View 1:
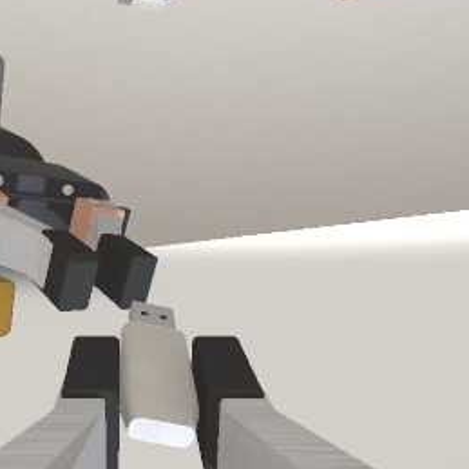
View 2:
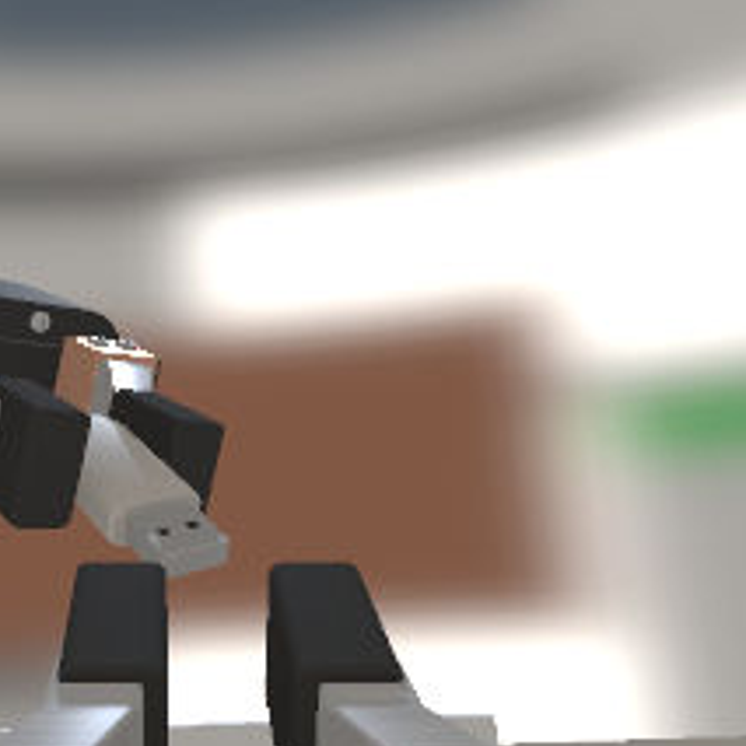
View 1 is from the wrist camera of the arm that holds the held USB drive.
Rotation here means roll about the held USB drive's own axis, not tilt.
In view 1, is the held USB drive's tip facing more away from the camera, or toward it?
away
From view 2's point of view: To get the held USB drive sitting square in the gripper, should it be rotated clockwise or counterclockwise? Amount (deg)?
clockwise, 14°
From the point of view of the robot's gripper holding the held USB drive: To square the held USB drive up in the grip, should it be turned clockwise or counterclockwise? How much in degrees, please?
counterclockwise, 14°
